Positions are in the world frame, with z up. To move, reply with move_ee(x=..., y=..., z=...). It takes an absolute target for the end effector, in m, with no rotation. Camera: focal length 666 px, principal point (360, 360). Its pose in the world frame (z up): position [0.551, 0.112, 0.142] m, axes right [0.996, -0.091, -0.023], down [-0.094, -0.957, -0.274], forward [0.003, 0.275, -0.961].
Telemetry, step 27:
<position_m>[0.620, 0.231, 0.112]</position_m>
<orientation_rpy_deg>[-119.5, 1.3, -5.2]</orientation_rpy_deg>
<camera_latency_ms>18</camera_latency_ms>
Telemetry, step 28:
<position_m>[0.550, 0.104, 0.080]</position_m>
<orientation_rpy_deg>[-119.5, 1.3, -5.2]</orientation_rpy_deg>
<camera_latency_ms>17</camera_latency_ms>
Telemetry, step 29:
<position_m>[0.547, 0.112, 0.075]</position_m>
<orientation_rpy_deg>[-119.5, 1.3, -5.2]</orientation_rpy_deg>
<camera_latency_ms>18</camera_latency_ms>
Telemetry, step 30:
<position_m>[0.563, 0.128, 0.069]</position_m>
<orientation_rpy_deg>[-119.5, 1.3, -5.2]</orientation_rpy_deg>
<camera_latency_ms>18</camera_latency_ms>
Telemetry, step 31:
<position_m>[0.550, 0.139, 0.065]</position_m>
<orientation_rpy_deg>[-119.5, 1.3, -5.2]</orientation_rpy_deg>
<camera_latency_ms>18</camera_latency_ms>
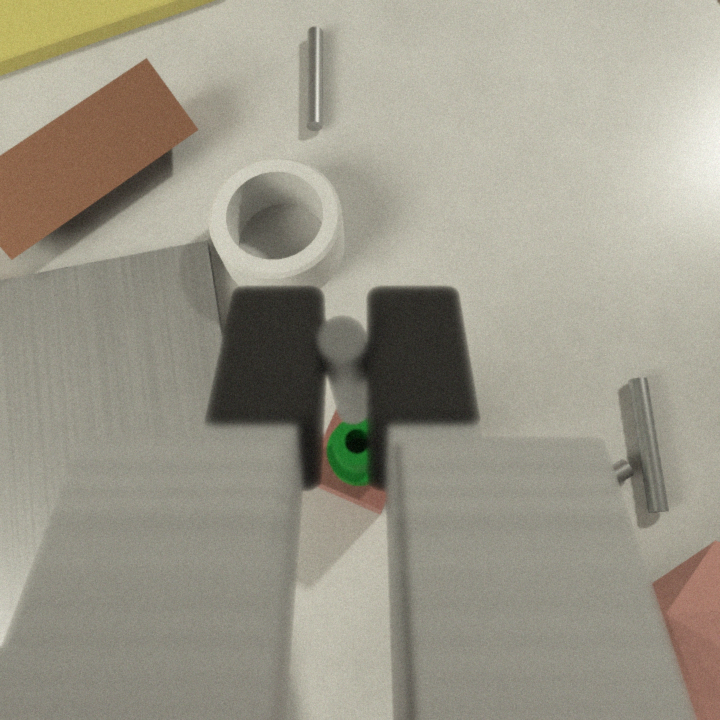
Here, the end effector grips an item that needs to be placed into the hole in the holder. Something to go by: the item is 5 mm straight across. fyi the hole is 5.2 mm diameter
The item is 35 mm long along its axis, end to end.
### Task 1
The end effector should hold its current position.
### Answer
move_ee(x=0.550, y=0.139, z=0.065)

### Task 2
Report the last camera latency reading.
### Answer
18 ms
